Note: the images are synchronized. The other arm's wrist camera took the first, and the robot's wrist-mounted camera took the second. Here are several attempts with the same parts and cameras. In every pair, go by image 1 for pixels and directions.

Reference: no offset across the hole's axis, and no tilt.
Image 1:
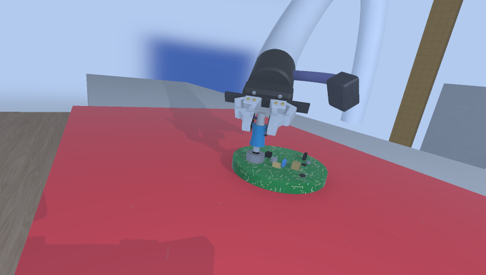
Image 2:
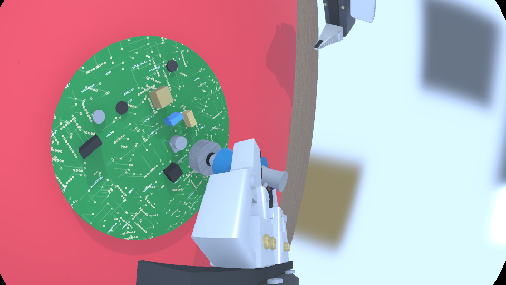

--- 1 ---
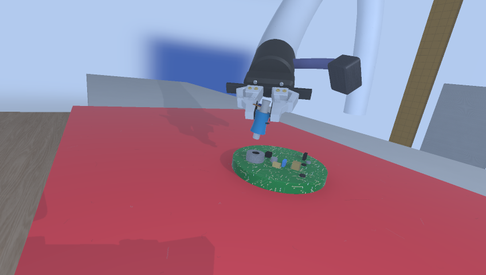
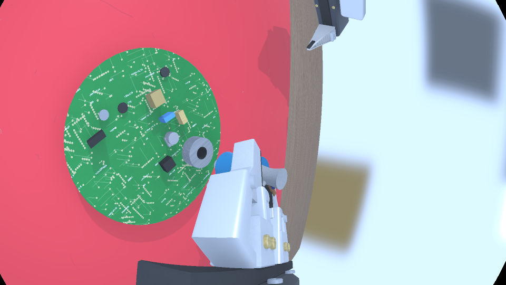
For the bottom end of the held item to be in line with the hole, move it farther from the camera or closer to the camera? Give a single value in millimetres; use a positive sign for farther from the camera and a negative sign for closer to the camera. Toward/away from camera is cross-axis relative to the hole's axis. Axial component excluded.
-3.6
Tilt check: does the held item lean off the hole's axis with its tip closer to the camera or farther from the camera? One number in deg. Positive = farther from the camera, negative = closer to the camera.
1
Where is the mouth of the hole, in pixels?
[255, 152]

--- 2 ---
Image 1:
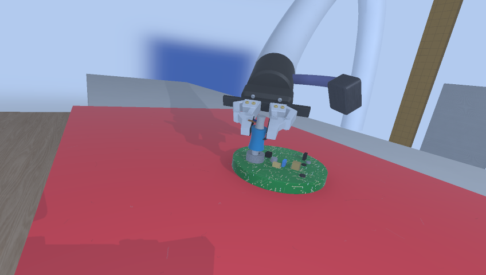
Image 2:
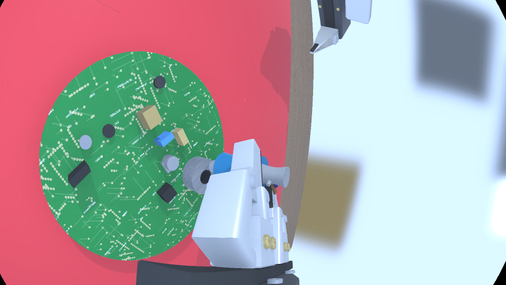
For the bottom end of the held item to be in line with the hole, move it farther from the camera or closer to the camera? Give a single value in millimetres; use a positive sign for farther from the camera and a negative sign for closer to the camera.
7.9
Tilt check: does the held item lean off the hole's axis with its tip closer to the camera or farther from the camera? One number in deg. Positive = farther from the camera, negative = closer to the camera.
6
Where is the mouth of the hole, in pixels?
[255, 152]

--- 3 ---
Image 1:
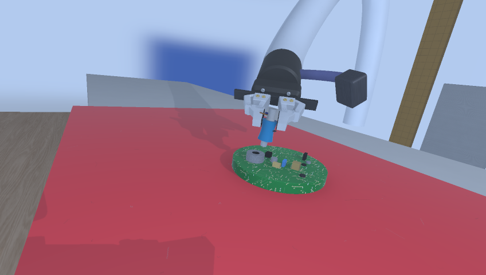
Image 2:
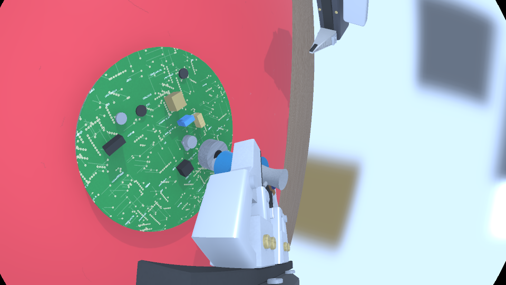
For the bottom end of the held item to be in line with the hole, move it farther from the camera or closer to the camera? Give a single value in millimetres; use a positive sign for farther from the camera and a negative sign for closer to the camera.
-7.7
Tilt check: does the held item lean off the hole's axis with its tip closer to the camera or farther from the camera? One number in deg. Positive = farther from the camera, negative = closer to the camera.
1
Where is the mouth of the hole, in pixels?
[255, 152]

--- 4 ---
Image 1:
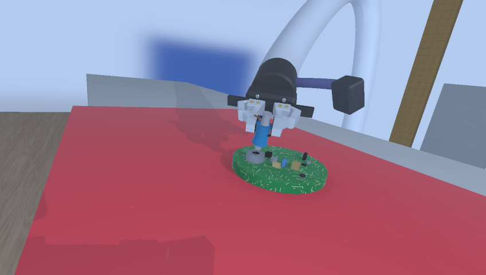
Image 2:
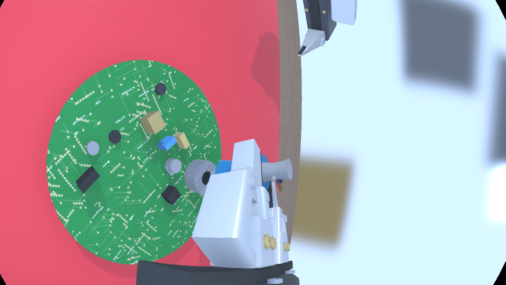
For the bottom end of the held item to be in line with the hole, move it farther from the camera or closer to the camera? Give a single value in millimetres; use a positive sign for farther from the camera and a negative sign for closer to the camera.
1.8
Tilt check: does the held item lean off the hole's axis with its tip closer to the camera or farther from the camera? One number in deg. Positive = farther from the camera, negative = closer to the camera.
13
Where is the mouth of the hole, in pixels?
[255, 152]

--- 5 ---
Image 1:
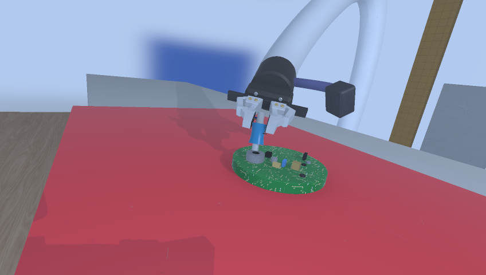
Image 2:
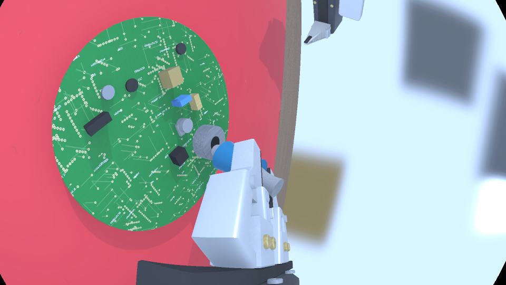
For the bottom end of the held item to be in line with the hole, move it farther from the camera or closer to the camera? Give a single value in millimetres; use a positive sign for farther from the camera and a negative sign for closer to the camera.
-3.6
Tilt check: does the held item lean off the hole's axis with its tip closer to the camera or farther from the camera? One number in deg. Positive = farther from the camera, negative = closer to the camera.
-16
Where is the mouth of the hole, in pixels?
[255, 152]
